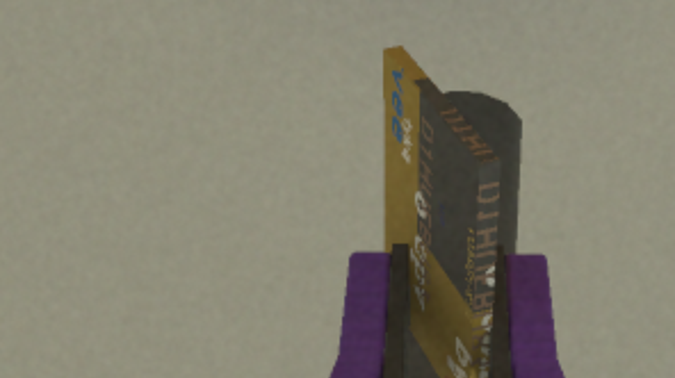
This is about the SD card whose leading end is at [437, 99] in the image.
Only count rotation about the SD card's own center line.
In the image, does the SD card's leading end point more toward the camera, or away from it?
toward
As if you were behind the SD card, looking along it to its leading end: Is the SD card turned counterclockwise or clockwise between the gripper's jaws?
clockwise
